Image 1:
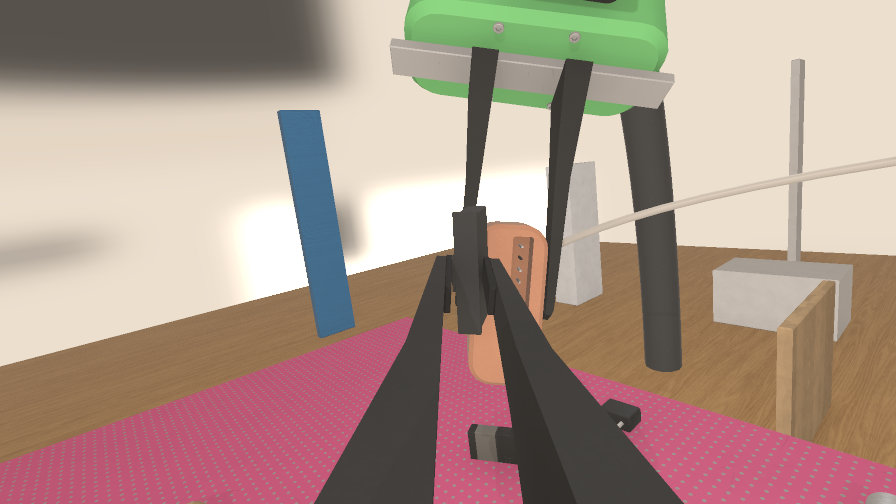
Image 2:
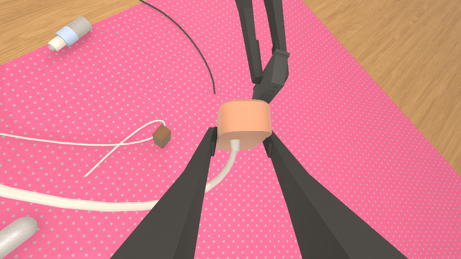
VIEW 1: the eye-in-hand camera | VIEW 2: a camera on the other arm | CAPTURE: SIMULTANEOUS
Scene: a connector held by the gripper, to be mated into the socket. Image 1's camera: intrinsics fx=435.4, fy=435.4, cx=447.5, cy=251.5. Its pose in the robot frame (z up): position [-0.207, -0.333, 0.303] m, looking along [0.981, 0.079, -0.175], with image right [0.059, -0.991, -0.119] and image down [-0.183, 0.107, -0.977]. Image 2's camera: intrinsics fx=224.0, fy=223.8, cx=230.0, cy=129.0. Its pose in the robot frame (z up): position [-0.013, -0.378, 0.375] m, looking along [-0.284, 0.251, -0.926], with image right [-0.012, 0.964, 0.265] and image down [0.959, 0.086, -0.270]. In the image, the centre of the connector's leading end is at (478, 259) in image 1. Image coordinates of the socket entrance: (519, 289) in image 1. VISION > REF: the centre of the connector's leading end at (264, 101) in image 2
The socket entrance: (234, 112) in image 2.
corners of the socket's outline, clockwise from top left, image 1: (513, 236), (534, 237), (526, 340), (506, 339)
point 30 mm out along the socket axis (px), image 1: (536, 313)
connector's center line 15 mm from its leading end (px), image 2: (268, 77)
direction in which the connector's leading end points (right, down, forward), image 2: [-0.20, 0.91, -0.36]
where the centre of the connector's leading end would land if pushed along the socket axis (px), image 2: (264, 106)
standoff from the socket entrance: 0.33 cm
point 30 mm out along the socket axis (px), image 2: (232, 65)

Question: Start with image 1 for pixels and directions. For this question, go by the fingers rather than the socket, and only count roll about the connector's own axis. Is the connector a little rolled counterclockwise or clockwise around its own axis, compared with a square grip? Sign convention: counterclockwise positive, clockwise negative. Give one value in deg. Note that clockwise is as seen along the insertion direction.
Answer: 6

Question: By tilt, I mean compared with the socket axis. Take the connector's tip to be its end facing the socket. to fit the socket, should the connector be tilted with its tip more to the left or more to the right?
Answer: left

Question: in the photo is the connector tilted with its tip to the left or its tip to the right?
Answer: right
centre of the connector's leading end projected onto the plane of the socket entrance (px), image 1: (477, 258)

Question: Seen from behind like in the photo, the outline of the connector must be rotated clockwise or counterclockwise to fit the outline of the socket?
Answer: clockwise

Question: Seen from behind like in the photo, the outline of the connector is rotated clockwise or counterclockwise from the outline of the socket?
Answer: counterclockwise

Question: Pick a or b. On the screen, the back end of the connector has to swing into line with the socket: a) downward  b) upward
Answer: b

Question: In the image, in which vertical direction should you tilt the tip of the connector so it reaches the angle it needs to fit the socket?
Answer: Down
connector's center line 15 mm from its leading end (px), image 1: (469, 272)

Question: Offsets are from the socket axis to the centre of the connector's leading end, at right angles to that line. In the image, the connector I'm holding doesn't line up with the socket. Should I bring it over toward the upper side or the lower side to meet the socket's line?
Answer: lower

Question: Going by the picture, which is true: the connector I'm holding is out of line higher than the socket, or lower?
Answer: higher

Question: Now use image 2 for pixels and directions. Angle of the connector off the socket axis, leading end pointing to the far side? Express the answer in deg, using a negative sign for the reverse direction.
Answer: -9

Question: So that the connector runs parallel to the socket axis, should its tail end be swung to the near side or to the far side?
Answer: near side
